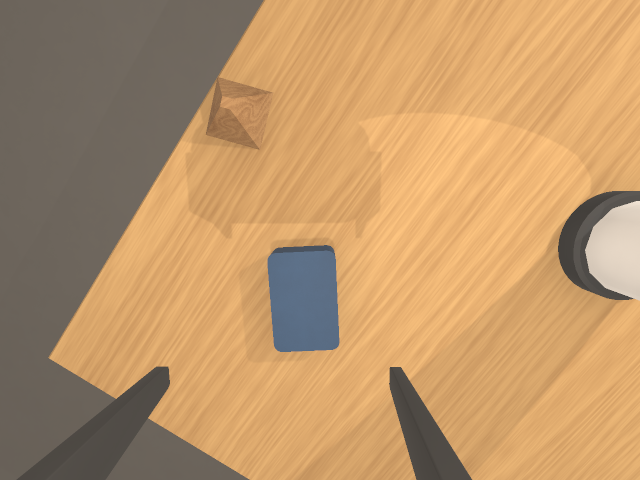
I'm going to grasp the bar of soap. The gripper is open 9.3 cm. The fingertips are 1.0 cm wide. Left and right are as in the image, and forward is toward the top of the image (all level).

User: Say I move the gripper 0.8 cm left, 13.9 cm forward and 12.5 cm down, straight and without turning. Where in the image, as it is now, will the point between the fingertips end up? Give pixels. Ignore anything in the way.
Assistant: [287, 105]

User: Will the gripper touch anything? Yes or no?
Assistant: Yes
